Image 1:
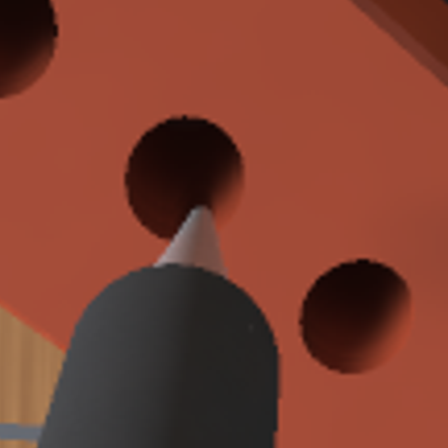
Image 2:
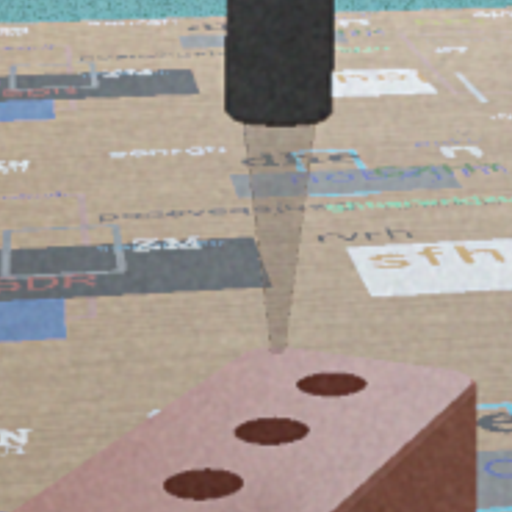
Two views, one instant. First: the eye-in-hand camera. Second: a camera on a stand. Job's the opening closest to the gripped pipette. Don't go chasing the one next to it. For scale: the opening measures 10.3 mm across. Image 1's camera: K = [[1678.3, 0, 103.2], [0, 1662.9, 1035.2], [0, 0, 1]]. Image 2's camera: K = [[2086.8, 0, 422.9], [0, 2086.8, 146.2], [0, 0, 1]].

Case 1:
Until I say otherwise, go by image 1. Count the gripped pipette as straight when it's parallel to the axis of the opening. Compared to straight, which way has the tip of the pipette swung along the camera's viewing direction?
Away from the camera
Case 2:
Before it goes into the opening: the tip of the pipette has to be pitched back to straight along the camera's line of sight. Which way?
Toward the lens
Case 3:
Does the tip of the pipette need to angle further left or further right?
Further left
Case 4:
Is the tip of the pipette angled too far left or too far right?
Too far right
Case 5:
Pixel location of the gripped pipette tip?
(201, 219)
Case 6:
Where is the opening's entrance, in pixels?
(185, 181)
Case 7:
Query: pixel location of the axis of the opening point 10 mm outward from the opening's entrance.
(183, 222)
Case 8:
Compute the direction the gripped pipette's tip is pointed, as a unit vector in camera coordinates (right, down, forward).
[0.10, -0.68, 0.73]
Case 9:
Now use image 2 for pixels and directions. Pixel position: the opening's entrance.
(271, 431)
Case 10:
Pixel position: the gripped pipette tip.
(277, 352)
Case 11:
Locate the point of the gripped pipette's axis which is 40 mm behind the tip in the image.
(279, 54)
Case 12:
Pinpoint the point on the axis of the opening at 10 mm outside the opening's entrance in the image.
(270, 360)
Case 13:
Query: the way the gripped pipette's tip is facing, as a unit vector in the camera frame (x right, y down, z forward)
[-0.02, 0.98, 0.18]
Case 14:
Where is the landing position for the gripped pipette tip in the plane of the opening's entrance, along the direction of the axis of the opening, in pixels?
(279, 434)
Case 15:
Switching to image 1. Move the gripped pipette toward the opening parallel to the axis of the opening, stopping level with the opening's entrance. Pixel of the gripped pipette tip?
(201, 171)
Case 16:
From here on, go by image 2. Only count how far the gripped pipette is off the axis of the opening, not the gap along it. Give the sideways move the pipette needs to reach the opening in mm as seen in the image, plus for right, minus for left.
-1.0 mm
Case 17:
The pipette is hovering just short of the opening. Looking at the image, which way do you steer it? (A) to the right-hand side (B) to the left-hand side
B
